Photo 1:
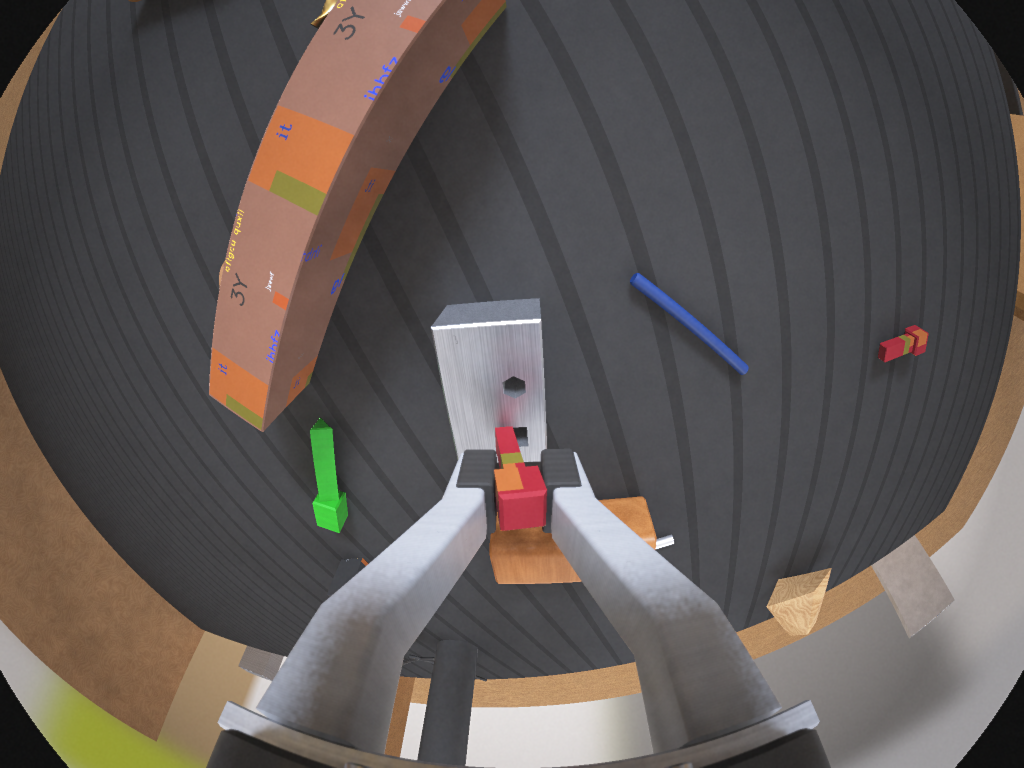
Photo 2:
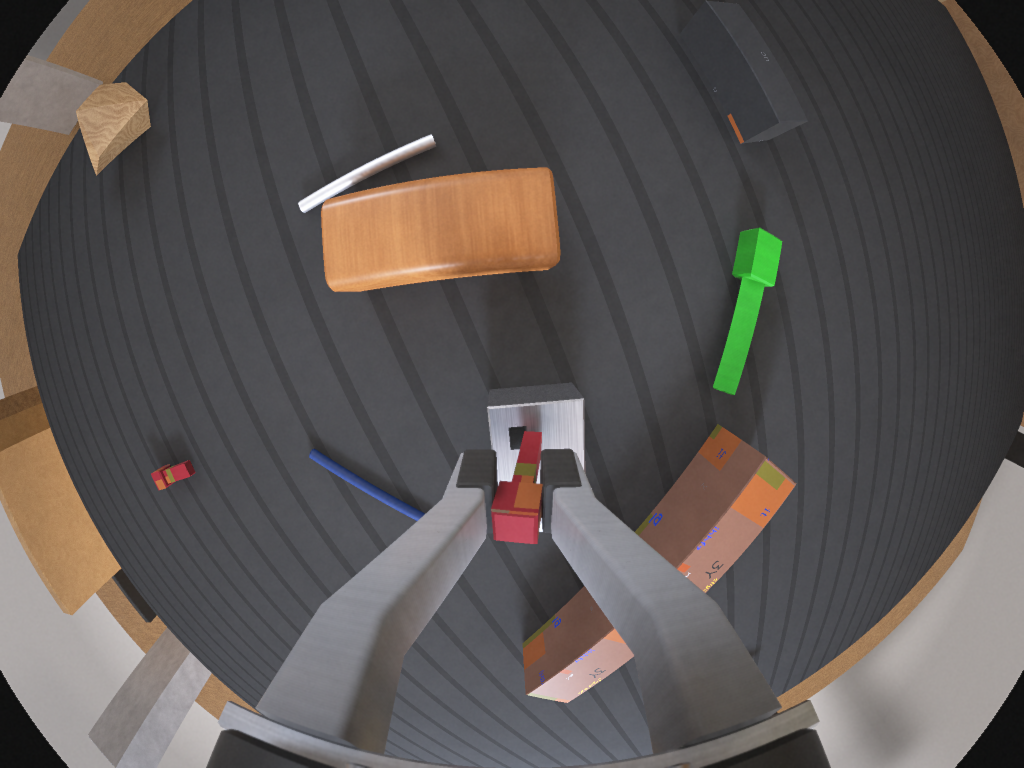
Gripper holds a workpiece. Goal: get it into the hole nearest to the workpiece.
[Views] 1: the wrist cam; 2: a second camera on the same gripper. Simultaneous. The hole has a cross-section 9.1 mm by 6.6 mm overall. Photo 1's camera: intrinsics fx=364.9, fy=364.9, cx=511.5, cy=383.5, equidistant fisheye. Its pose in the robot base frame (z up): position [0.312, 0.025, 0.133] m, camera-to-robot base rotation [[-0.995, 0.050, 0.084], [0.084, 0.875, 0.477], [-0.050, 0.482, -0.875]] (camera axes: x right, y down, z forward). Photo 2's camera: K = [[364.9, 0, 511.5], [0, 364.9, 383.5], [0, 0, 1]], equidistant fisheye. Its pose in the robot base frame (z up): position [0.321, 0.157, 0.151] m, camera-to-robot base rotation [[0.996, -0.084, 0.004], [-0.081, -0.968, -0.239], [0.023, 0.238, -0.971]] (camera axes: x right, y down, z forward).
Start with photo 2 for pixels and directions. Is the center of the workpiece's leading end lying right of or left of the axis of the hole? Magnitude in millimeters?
5.3 mm right
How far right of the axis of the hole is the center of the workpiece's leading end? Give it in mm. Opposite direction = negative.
5.3
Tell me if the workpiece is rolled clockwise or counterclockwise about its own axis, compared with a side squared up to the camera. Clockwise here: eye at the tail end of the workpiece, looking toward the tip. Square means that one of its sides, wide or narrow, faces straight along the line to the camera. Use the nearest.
Counterclockwise
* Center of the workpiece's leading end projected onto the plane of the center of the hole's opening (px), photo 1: (504, 435)
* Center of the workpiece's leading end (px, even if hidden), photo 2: (533, 441)
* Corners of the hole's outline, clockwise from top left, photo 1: (508, 427), (526, 426), (528, 446), (511, 447)
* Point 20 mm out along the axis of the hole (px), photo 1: (516, 474)
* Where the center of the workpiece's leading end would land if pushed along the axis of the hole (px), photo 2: (533, 439)
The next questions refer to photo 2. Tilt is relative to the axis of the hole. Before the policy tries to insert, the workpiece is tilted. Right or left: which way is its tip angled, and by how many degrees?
Right, 12 degrees
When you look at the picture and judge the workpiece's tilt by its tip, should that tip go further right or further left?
The tip should go further left.
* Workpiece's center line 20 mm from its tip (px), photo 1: (511, 465)
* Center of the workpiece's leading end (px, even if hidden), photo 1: (503, 437)
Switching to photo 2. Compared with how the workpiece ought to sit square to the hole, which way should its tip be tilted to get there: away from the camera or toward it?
Away from the camera
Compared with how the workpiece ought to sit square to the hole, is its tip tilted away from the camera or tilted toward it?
Toward it
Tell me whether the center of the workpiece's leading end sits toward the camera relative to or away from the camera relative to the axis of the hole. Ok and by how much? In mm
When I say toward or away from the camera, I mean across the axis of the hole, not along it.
1.6 mm away
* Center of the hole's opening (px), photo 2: (518, 438)
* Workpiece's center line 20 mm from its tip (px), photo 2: (526, 474)
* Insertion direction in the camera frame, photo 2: [-0.02, -0.24, 0.97]
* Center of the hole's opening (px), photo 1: (518, 437)
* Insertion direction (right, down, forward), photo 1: [0.05, -0.48, 0.87]
